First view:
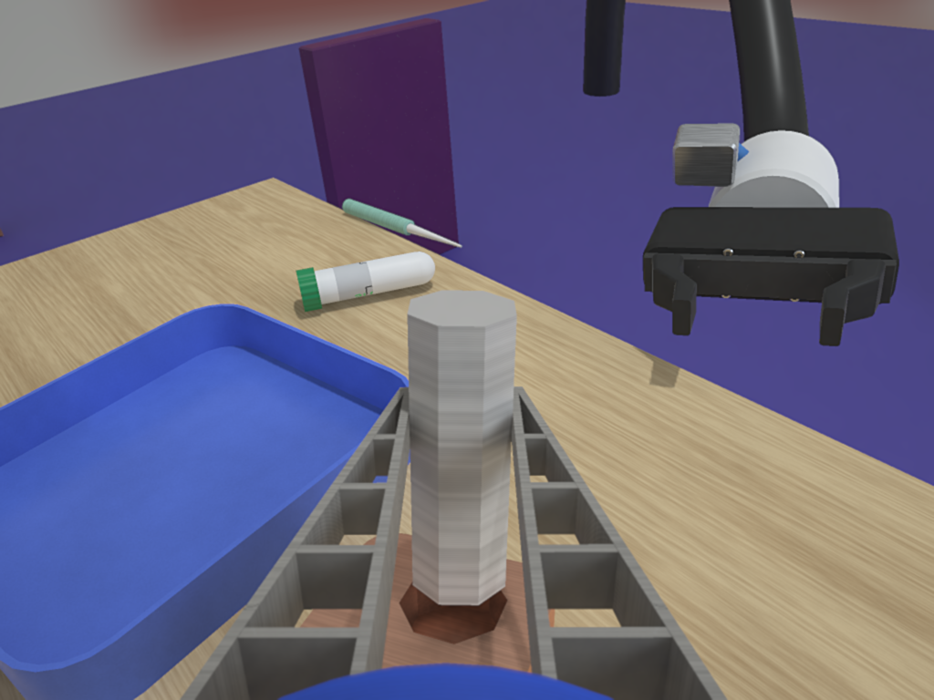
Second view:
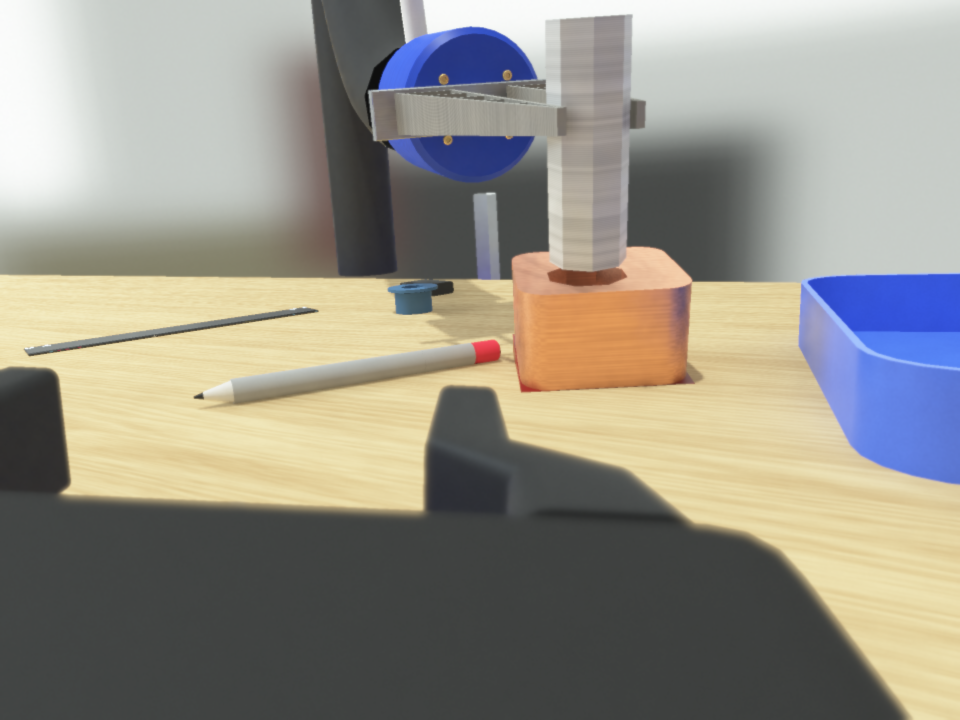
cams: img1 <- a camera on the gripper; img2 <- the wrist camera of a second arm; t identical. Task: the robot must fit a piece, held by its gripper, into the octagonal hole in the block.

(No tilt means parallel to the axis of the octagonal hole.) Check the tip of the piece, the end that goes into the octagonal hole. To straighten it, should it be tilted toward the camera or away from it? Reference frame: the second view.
Toward the camera

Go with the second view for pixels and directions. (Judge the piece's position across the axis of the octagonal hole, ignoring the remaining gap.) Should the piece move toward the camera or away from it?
away
